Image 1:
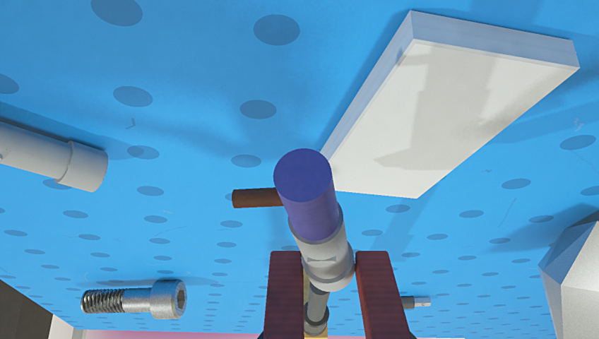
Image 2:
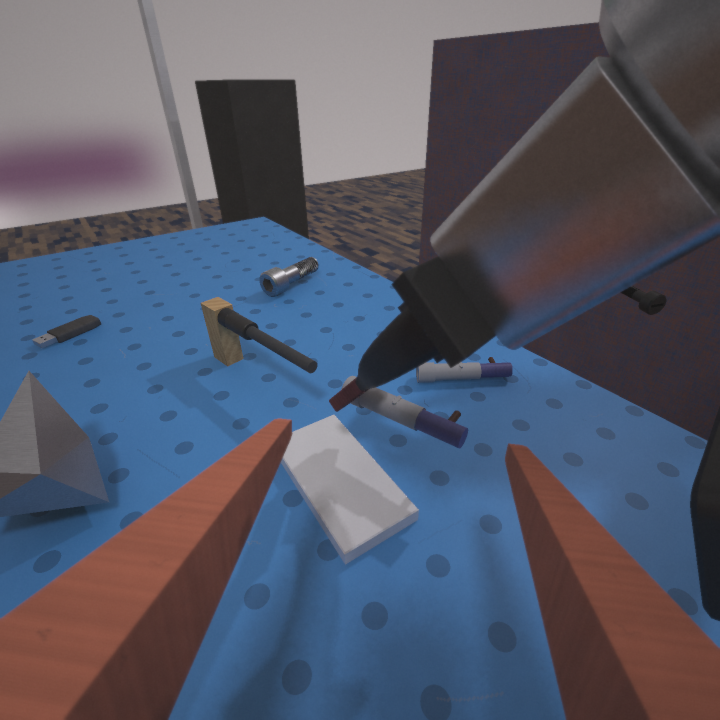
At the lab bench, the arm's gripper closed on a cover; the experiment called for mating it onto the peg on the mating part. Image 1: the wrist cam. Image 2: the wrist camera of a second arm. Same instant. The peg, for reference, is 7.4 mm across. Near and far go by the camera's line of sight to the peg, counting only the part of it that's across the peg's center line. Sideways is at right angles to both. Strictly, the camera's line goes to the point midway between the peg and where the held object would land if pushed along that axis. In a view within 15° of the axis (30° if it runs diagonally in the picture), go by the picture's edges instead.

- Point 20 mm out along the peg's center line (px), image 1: (323, 269)

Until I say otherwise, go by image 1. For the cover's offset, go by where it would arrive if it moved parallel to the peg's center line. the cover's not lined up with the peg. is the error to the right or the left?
to the right

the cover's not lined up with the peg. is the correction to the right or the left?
to the left
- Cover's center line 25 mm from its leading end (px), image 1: (322, 241)
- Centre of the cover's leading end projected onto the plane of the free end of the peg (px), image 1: (325, 289)

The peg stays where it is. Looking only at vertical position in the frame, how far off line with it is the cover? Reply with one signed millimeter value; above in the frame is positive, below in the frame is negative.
-2 mm

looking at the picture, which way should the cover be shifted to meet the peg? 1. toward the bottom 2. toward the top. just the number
2
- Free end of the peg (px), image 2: (312, 367)
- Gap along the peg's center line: 30 mm
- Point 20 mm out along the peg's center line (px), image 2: (337, 381)
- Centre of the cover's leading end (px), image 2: (348, 388)
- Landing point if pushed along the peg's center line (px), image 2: (310, 365)
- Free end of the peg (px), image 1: (320, 283)
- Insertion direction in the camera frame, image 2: [-0.73, -0.38, 0.57]
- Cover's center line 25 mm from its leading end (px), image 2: (389, 406)
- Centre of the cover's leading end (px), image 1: (330, 267)
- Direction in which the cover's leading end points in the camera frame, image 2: [-0.81, -0.32, 0.49]
